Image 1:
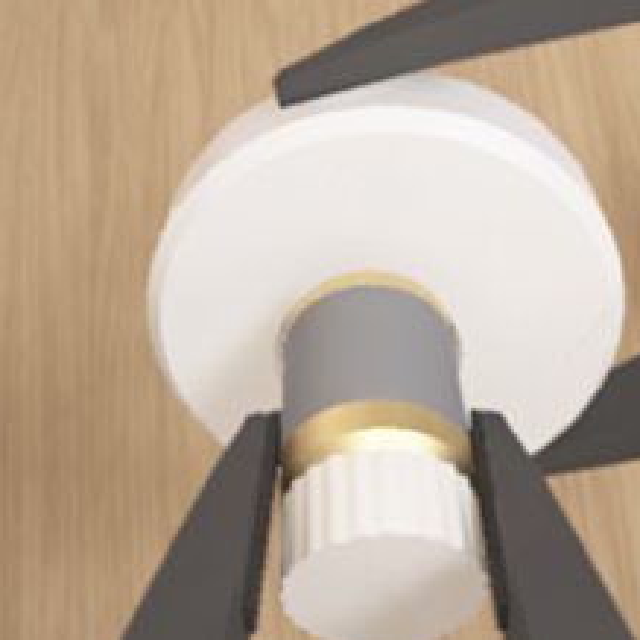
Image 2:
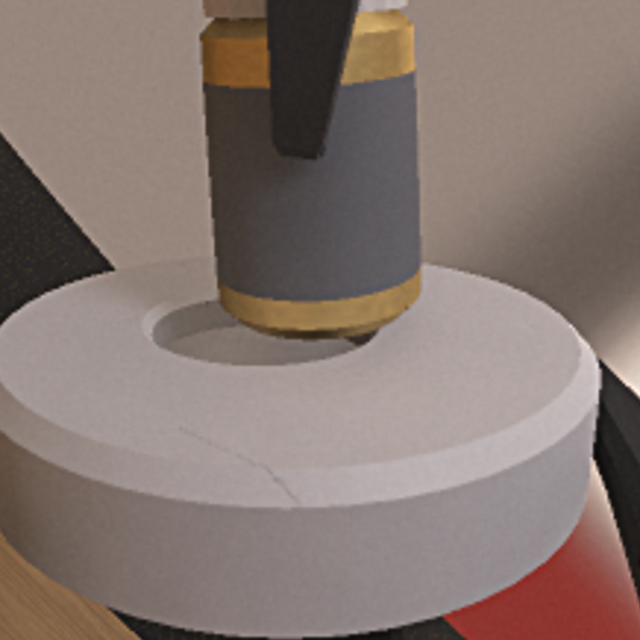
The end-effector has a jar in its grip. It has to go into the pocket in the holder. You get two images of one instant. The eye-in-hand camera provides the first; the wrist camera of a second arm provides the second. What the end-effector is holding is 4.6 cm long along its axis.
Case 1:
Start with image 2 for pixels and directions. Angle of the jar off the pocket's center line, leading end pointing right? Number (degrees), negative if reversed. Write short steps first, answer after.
Leading end at [320, 307]
10 mm back along its center line: [316, 224]
If it were straight, that would be at [321, 223]
The difference has a component of 4.9 px left
At about 8.87 px/mm, that's 4.9 / 8.87 = 0.6 mm
Its tail end leans asin(0.6 / 10) = 3° that way, so its leading end points right
So: 3
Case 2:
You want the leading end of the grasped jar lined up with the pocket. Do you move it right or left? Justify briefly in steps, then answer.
Leading end at [320, 307], pocket at [261, 321]
Gap along the axis ≈ 2.1 mm
Pushed straight in, it lands at [320, 324]
Its miss has a component of 59.3 px right
Scale that way ≈ 8.6 px/mm
Offset = 59.3 / 8.6 = 6.9 mm
So: left
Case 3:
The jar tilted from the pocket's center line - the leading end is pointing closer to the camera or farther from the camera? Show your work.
If it were straight, the jar would be seen about 71° from end-on
It's seen about 69° from end-on
Its tail end leans 71 - 69 = 2° closer to the camera, so its leading end points farther from the camera
So: farther
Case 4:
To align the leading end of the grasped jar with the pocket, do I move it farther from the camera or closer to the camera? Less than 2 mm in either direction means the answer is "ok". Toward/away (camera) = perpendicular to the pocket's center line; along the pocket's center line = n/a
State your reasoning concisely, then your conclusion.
Image 2: leading end at [320, 307], pocket at [261, 321]
Image 1: leading end at [367, 328], pocket at [367, 358]
Let g be the gap along the axis, d the offset away from image 2's camera, and s the offset to the right in image 2
s ≈ 6.9 mm
In image 2 it looks 1.4 mm out along the axis: 0.94 g + 0.34 d - 0.01 s = 1.4
In image 1 it looks -0.1 mm across the axis (right is positive): -0.98 d - 0.2 s = -0.1
Solving: g = 2.0 mm, d = -1.3 mm
So: ok
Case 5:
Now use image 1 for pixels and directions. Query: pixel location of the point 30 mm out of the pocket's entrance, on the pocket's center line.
[367, 506]
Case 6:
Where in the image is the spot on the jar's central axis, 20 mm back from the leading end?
[373, 428]
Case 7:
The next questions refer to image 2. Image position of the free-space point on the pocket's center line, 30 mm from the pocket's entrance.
[259, 63]
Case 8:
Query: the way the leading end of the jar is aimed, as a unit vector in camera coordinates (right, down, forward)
[0.05, 0.99, 0.15]
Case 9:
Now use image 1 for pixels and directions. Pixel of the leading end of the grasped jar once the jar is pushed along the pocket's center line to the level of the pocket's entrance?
[367, 320]
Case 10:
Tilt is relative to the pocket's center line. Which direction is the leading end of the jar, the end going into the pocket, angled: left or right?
left
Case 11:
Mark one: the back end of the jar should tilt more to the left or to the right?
left
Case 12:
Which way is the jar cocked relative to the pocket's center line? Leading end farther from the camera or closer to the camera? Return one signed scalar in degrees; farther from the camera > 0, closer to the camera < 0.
-3
